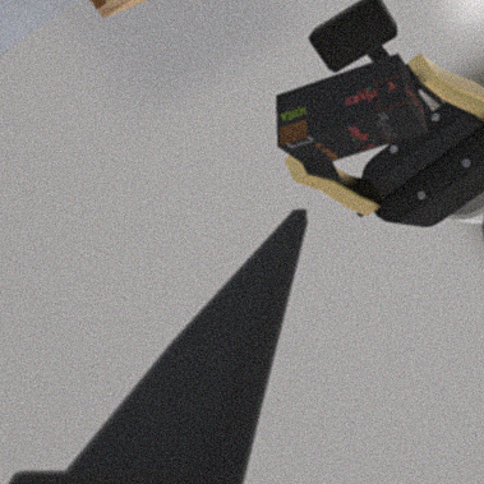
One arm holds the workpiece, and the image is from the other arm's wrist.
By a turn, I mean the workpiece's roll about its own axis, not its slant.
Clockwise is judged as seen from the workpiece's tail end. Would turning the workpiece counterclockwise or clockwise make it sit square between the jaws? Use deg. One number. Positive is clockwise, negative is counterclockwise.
17
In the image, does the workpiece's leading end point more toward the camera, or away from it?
Toward
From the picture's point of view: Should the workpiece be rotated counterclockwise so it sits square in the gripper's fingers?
Yes
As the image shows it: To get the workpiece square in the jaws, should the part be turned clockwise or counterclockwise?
Counterclockwise
